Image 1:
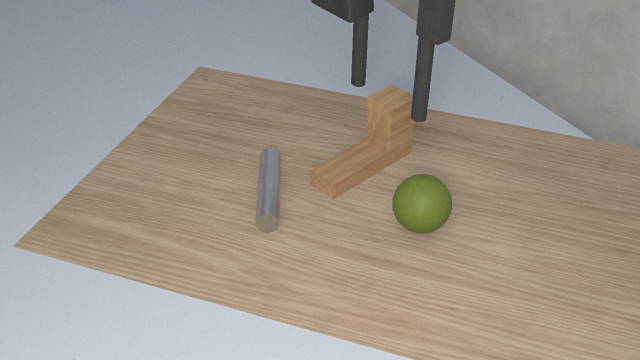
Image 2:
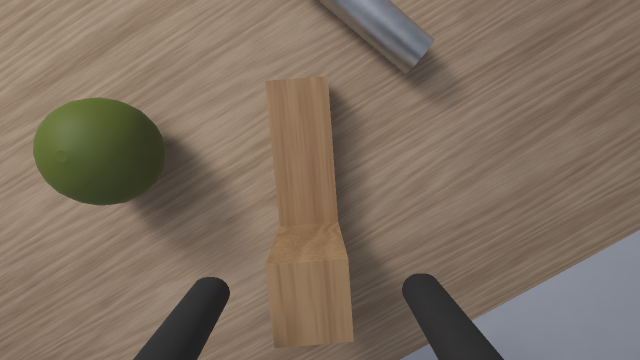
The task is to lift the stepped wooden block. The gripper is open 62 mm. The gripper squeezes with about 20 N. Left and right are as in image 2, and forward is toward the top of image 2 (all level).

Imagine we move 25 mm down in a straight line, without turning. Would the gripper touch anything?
No.
